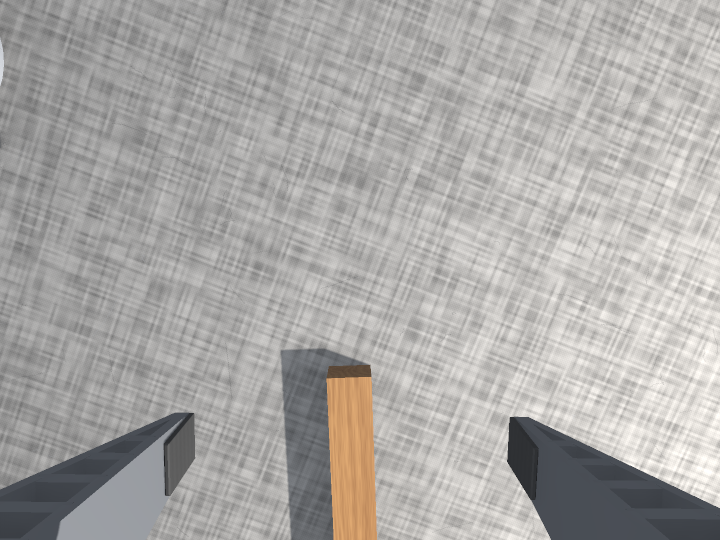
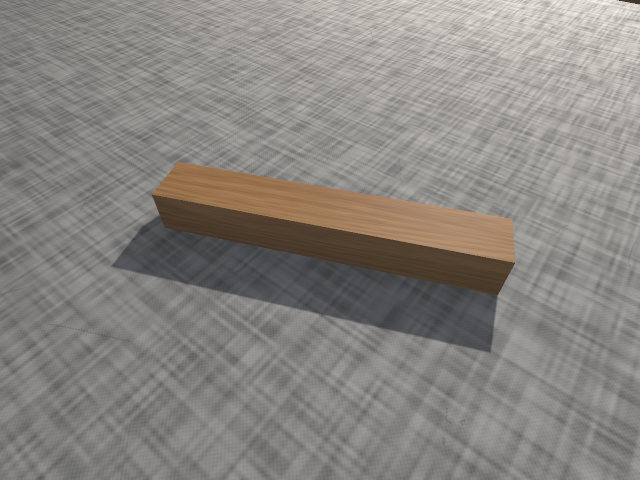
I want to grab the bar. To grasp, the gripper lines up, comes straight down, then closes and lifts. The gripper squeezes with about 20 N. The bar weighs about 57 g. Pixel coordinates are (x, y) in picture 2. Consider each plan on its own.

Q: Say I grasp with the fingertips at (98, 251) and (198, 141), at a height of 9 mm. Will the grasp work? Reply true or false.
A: false

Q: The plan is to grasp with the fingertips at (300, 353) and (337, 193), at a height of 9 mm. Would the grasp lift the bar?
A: Yes

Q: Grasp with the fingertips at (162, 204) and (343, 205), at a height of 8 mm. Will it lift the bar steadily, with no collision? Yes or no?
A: No

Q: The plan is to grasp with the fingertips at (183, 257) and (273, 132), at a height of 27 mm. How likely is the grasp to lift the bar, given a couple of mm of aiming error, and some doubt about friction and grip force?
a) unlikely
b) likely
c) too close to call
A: a

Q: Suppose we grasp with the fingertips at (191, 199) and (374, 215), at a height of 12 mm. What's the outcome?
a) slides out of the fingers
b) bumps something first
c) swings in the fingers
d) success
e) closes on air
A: b
